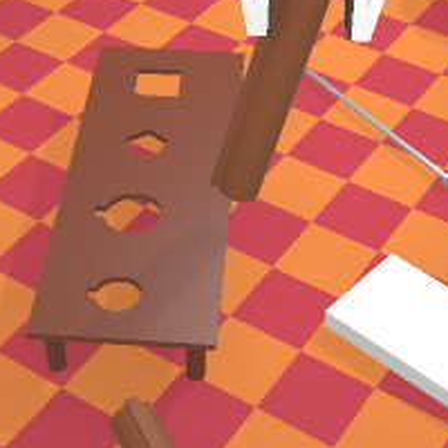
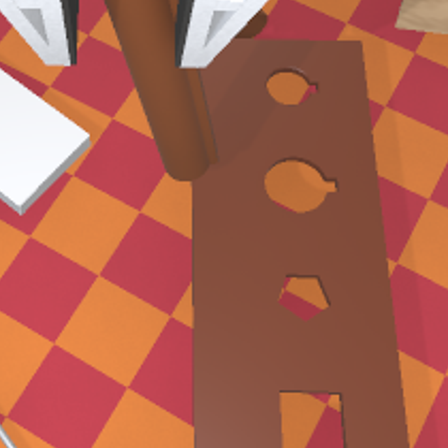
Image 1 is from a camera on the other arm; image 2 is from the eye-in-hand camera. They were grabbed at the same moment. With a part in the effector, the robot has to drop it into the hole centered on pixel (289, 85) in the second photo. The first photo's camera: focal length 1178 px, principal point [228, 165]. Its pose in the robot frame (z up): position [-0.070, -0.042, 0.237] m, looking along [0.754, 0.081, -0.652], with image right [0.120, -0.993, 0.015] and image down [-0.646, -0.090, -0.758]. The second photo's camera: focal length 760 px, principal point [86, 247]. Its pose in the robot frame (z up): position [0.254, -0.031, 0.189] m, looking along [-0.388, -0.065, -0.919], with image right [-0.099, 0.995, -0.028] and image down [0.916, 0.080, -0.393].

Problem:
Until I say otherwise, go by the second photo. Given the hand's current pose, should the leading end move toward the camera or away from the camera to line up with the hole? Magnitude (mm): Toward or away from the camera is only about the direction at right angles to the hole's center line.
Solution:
Away, 36.6 mm
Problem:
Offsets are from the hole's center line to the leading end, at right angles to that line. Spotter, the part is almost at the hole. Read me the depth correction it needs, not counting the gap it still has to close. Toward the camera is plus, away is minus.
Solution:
-36.6 mm
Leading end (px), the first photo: [238, 187]
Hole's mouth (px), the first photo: [117, 292]
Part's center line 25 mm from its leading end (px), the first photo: [263, 116]
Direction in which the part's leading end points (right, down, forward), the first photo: [-0.25, 0.73, 0.64]
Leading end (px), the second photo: [187, 160]
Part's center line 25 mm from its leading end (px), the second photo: [169, 104]
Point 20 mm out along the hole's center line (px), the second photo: [307, 37]
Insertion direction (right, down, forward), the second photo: [0.03, 0.39, 0.92]
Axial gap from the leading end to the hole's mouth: 10.9 mm
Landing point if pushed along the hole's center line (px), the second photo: [183, 182]
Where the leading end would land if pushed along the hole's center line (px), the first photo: [237, 217]
